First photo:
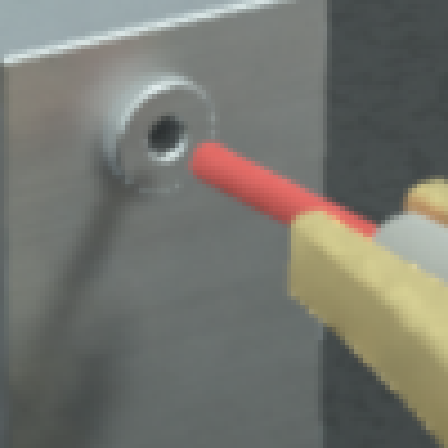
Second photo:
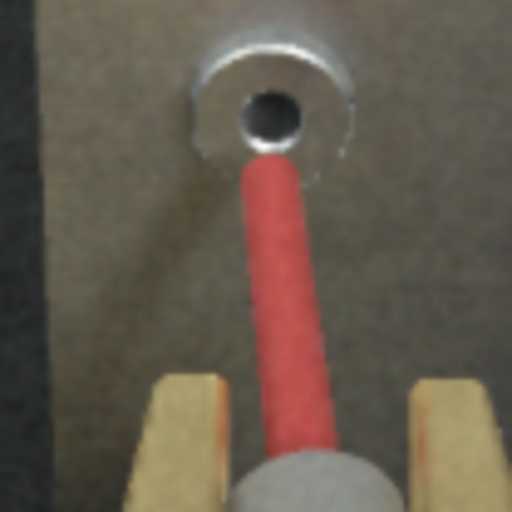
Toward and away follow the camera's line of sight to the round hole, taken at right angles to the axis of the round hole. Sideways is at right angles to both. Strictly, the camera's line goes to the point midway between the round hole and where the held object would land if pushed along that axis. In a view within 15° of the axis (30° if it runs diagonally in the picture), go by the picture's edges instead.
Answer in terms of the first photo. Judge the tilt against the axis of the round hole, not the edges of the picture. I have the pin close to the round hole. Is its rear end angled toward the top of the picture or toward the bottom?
Top

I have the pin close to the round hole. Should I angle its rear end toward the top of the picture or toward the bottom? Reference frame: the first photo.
Bottom

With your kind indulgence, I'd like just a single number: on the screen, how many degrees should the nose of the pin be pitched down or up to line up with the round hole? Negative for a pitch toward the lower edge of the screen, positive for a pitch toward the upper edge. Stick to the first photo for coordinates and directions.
+3.4°

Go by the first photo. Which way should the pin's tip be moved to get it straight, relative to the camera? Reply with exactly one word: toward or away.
away

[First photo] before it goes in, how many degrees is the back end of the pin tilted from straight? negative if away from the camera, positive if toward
-4.0°
